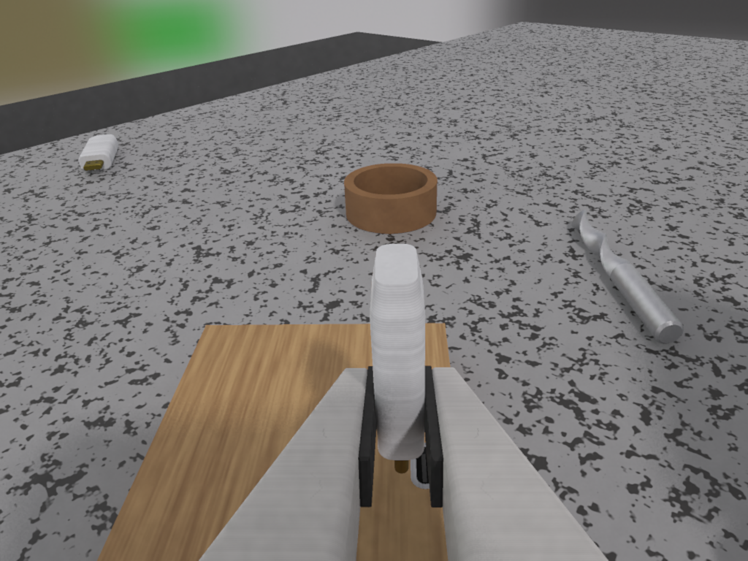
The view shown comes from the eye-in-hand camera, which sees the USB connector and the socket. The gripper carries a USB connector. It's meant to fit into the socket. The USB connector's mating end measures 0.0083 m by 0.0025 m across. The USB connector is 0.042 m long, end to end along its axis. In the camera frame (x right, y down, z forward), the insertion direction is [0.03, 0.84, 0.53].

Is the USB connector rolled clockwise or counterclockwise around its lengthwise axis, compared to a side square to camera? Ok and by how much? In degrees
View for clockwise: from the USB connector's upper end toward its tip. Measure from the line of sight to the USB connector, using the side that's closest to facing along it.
1 degree clockwise
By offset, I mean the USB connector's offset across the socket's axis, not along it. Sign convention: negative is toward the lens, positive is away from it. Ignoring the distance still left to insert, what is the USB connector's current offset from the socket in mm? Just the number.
-2
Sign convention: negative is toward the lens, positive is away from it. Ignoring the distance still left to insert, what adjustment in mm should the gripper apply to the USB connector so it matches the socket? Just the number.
2
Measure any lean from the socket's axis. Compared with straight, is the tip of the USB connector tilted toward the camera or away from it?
The tip is tilted 3° away from the camera.
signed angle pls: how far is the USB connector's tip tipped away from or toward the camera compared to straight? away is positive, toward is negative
+3°
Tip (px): (401, 455)
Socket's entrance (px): (424, 464)
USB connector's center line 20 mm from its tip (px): (399, 375)
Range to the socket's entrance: 11.5 cm
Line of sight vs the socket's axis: 40 degrees
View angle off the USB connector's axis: 38 degrees
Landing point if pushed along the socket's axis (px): (401, 473)
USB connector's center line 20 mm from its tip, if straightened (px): (400, 371)
